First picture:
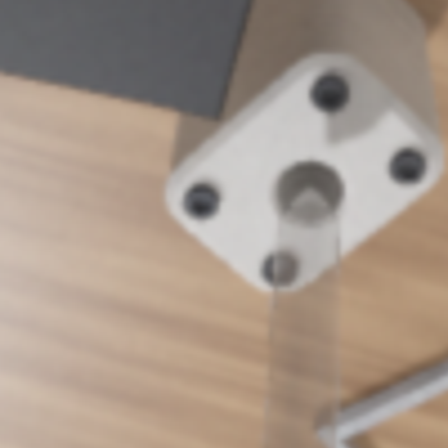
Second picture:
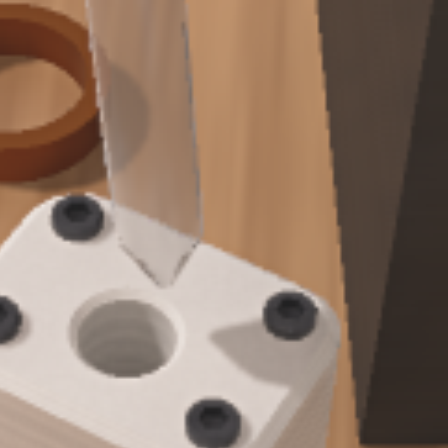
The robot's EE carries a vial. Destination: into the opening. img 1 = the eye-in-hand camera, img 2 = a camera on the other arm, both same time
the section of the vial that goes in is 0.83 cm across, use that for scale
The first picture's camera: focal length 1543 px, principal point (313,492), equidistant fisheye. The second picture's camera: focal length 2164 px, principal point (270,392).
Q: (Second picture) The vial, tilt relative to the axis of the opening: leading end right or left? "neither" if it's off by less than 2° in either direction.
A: Right
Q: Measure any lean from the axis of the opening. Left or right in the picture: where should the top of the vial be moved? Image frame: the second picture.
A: Right
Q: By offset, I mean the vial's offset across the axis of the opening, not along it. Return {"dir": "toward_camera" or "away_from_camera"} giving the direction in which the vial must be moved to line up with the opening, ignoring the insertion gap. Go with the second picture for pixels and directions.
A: {"dir": "toward_camera"}
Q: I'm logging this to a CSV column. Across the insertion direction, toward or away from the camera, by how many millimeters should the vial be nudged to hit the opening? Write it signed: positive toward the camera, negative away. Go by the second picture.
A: 1.2
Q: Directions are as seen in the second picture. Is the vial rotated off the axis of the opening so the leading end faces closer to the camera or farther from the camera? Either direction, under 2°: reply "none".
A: none
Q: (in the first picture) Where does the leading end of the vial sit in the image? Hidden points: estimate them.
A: (309,195)
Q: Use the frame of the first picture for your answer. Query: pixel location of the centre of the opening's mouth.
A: (310,193)
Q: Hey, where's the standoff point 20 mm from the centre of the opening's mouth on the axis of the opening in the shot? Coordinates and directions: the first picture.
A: (310,271)
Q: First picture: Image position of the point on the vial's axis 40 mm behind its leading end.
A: (301,396)
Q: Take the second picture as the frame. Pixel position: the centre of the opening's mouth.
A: (127,332)
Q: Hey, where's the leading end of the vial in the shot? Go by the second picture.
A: (164,280)
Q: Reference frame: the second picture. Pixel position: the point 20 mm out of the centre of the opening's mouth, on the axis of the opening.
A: (130,194)
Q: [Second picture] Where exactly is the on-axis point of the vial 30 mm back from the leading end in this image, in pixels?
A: (141,52)
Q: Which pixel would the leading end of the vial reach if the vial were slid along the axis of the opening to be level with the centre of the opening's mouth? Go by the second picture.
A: (162,324)
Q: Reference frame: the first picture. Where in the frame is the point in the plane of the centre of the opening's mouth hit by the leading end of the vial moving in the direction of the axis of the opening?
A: (309,170)
